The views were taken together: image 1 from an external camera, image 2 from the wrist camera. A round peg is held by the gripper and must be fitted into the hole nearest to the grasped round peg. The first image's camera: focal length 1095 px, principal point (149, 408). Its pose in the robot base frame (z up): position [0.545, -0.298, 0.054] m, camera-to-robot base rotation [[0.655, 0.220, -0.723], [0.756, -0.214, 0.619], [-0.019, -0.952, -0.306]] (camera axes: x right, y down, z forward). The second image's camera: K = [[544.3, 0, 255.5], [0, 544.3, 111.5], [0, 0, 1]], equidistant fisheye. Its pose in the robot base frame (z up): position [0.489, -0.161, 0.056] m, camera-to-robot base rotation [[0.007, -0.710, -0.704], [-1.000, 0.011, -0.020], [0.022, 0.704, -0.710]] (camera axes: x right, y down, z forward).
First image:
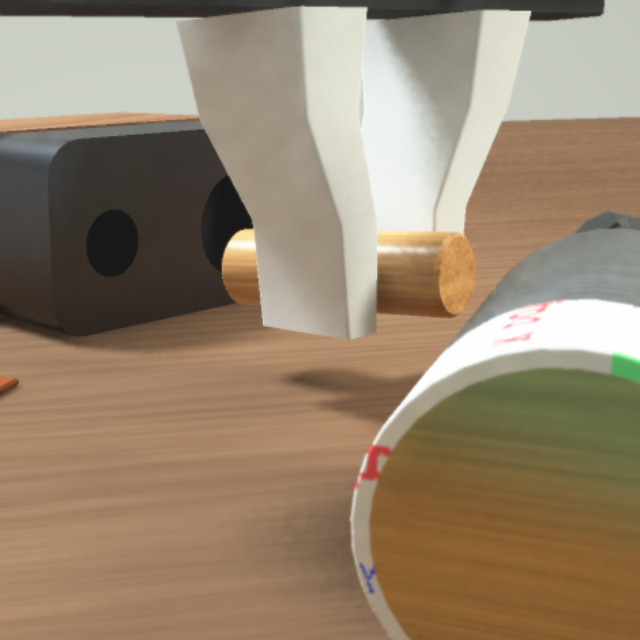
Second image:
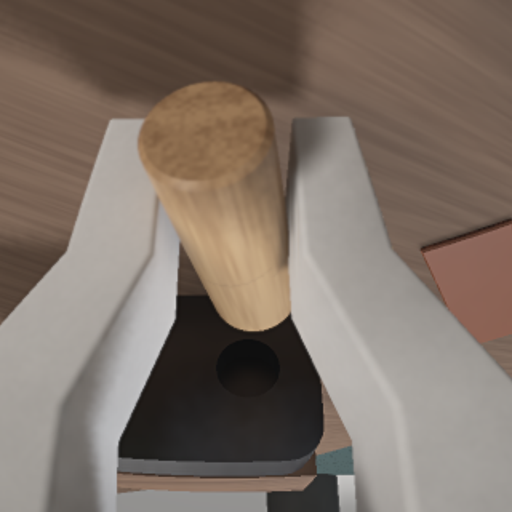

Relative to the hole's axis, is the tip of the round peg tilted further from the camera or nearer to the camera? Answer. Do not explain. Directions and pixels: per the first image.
nearer
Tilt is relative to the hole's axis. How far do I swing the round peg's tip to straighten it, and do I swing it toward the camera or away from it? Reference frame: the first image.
6°, away from the camera
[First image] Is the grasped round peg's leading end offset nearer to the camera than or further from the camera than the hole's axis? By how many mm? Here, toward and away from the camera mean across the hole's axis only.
1 mm nearer
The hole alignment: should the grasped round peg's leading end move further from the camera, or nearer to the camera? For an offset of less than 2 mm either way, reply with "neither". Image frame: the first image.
neither
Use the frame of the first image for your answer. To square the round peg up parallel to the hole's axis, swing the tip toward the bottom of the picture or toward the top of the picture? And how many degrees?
6 deg up
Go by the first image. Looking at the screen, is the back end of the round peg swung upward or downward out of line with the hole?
upward
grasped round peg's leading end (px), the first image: (242, 266)
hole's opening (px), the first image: (112, 243)
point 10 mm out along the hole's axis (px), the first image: (145, 249)
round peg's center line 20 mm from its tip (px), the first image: (340, 270)
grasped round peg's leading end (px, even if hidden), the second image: (255, 292)
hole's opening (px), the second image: (247, 367)
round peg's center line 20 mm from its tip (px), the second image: (236, 233)
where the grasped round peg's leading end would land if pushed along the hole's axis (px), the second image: (254, 368)
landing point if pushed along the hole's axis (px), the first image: (107, 243)
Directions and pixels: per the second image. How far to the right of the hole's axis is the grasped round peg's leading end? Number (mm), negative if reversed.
1
